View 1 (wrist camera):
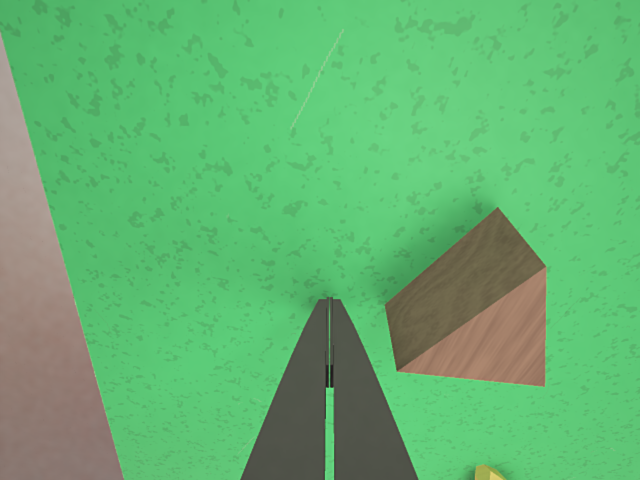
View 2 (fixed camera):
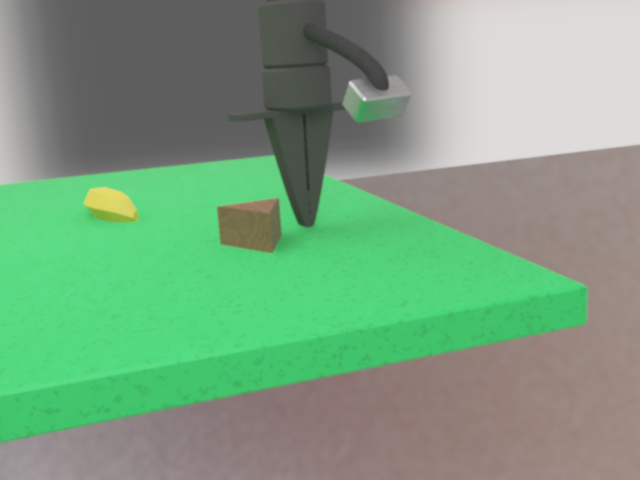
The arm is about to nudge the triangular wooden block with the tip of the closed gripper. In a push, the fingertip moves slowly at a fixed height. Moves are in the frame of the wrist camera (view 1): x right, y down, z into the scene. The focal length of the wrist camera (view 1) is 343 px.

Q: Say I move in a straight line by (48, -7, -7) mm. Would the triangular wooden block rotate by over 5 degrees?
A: Yes.

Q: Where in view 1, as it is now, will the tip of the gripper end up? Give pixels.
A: (439, 294)
